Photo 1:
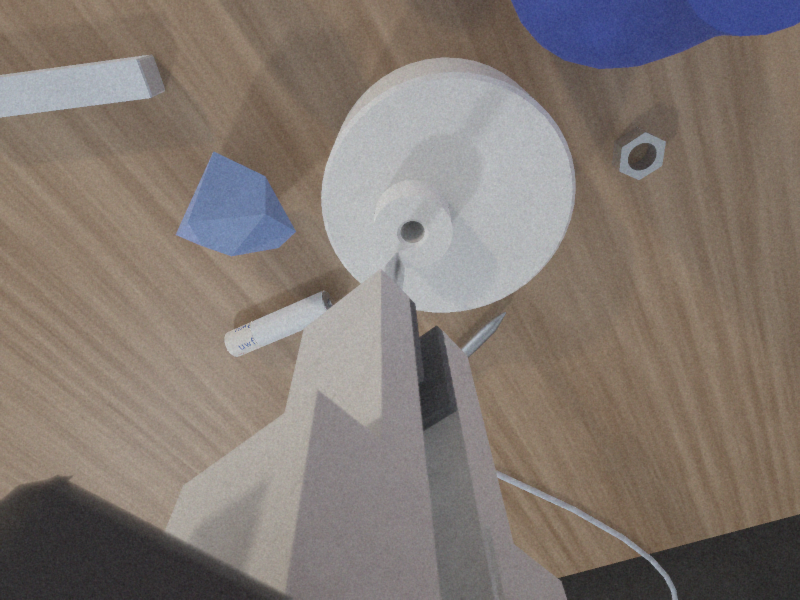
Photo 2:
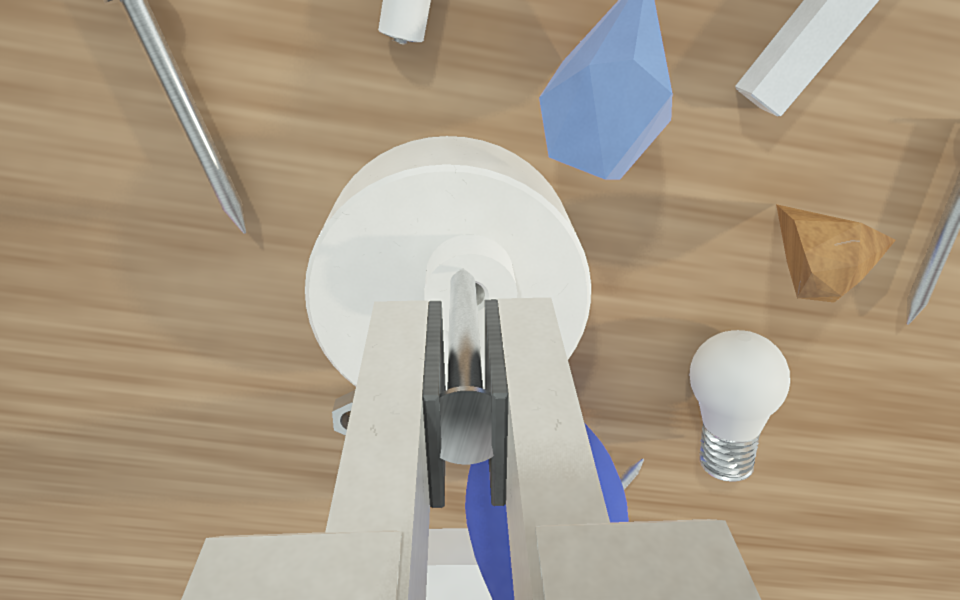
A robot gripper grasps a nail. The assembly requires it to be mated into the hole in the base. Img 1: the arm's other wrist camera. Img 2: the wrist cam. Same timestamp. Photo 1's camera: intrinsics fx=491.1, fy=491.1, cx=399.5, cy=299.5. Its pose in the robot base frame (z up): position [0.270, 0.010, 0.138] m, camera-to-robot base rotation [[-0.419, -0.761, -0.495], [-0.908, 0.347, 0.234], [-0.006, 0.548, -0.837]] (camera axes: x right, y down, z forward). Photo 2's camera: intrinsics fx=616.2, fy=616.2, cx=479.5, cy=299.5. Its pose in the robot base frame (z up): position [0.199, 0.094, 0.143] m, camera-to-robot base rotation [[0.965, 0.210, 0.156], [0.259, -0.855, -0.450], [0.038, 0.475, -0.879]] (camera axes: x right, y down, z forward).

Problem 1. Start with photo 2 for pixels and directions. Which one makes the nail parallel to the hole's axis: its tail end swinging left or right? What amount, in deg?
Right, 0.1 degrees

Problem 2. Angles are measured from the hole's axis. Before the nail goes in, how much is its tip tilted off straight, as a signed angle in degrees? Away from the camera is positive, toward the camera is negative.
+5.1°

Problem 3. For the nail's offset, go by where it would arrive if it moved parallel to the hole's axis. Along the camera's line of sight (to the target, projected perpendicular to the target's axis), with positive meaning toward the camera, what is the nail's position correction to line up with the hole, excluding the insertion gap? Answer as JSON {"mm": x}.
{"mm": -6.9}

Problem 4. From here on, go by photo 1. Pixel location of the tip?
(397,253)

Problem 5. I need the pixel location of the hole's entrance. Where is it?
(412,233)

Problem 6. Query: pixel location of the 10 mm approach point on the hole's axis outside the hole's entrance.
(413,251)

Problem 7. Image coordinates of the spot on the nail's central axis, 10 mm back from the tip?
(394,274)

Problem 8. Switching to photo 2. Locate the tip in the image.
(462,269)

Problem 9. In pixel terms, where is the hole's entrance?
(470,296)

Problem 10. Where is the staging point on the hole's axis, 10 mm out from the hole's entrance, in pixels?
(472,318)

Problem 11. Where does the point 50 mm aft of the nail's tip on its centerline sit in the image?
(465,390)

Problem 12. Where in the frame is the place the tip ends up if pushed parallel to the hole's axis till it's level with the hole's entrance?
(462,269)

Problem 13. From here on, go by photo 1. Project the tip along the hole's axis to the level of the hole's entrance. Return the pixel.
(397,253)
